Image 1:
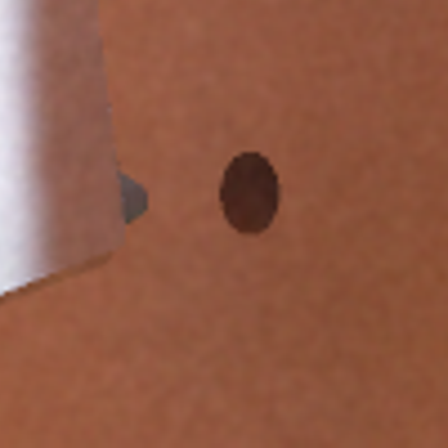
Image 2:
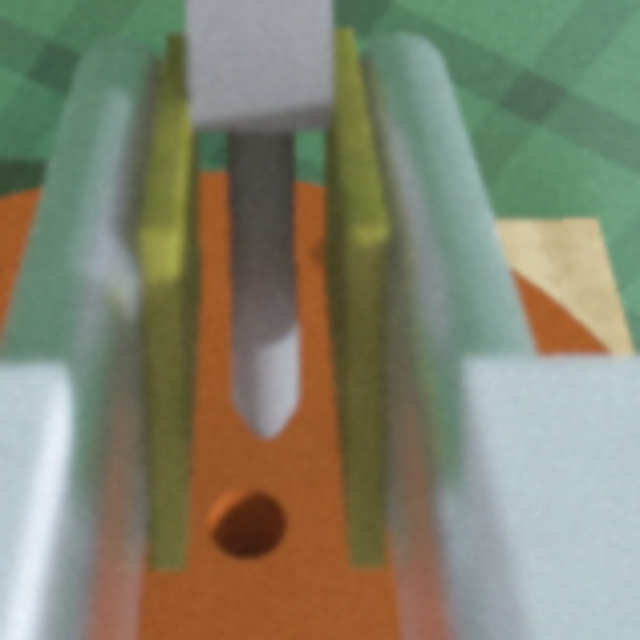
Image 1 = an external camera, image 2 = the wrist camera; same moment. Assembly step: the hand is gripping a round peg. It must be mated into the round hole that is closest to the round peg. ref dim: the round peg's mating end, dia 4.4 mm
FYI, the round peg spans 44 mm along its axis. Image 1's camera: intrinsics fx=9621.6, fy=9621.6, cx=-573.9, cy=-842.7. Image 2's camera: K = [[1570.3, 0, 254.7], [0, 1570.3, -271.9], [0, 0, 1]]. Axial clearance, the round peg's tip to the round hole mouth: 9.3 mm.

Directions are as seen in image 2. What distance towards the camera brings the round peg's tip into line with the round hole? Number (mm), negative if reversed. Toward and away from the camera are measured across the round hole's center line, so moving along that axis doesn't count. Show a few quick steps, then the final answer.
Image 2: tip at (265, 423), round hole at (247, 523)
Image 1: tip at (136, 200), round hole at (249, 193)
Let g be the gap along the axis, d the offset away from image 2's camera, and s the offset to the right in image 2
s ≈ 1.4 mm
In image 2 it looks 6.2 mm out along the axis: 0.6 g + 0.8 d - 0.01 s = 6.2
In image 1 it looks 0.6 mm across the axis (down is positive): 0.99 d - 0.11 s = 0.6
Solving: g = 9.3 mm, d = 0.8 mm
Answer: 0.8

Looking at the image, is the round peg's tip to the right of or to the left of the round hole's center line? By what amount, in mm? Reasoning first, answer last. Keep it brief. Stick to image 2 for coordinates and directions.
Tip at (265, 423), round hole at (247, 523)
Gap along the axis ≈ 9.3 mm
Pushed straight in, it lands at (266, 513)
Its miss has a component of 19.4 px to the right
Scale that way ≈ 13.8 px/mm
Offset = 19.4 / 13.8 = 1.4 mm
Answer: 1.4 mm right

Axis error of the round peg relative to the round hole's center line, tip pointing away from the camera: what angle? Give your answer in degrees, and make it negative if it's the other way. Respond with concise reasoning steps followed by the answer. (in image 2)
If it were straight, the round peg would be seen about 40° from end-on
It's seen about 40° from end-on
Its tail end leans 40 - 40 = 0°
Answer: 0

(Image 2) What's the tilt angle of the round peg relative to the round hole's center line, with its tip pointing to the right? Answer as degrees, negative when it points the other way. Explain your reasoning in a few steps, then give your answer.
Tip at (265, 423)
30 mm back along its center line: (260, 82)
If it were straight, that would be at (260, 82)
The difference has a component of 0.0 px to the left
At about 16.23 px/mm, that's 0.0 / 16.23 = 0.0 mm
Its tail end leans asin(0.0 / 30) = 0° that way
Answer: 0
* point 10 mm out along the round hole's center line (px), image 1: (144, 192)
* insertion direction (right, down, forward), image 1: [0.76, 0.08, 0.64]
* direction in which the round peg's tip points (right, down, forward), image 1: [0.76, 0.08, 0.64]
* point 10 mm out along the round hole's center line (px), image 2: (245, 426)
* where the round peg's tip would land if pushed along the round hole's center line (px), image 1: (234, 202)
